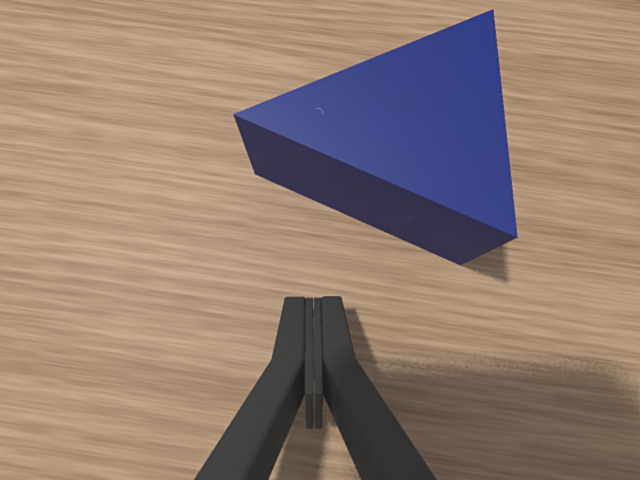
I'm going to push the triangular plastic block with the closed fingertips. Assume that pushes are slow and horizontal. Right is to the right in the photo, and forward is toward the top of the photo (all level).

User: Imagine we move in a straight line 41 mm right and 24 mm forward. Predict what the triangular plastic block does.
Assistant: It slides, and turns counterclockwise by about 25° (seen from above).

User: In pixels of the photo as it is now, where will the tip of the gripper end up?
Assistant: [467, 222]
